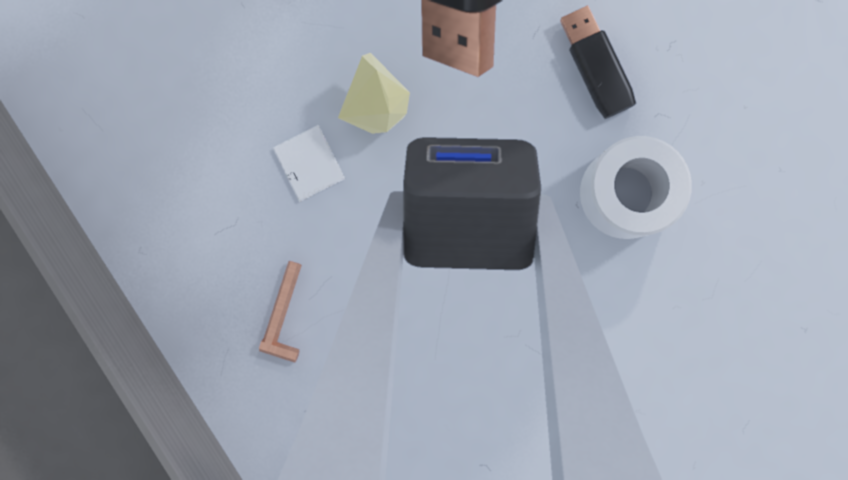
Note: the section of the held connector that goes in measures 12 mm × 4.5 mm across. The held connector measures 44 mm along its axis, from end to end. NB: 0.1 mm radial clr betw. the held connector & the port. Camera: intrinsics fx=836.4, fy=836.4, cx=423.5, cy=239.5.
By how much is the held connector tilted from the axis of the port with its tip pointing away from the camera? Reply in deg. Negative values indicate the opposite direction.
2
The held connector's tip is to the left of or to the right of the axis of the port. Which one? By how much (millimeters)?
Left, 1.7 mm
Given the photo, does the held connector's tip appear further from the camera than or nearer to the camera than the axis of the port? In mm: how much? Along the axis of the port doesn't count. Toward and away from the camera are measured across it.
Further, 4.3 mm
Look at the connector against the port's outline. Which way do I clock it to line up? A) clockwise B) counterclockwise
B
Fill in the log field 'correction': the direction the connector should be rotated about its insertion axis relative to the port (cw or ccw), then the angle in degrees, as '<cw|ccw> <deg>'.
ccw 37
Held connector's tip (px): [457, 62]
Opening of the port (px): [464, 154]
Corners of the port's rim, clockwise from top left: [429, 146], [498, 147], [499, 162], [428, 160]
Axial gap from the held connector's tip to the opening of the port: 15.3 mm
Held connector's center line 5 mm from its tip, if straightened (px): [458, 34]
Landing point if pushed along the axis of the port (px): [454, 140]
